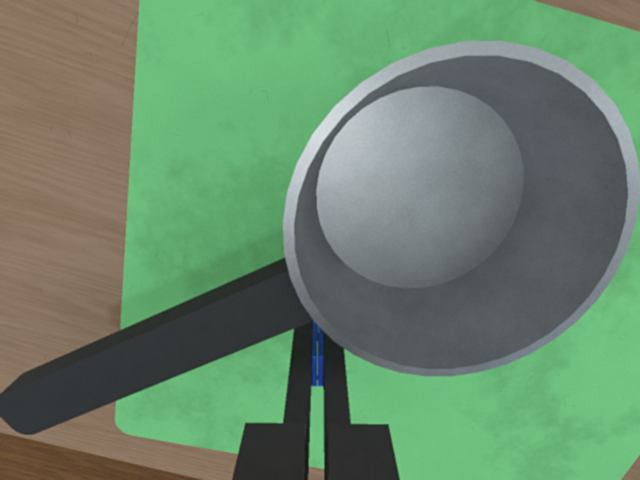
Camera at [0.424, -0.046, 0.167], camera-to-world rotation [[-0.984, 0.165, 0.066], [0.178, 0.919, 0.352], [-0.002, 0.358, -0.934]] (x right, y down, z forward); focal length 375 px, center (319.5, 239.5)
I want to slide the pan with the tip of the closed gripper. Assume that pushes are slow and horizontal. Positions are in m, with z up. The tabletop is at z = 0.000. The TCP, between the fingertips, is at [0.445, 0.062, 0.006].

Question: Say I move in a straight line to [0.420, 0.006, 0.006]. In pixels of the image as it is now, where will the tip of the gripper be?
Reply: [350, 215]

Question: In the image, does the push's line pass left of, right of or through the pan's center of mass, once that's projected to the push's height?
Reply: Left of it

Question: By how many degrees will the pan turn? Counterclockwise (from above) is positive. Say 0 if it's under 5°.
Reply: -15
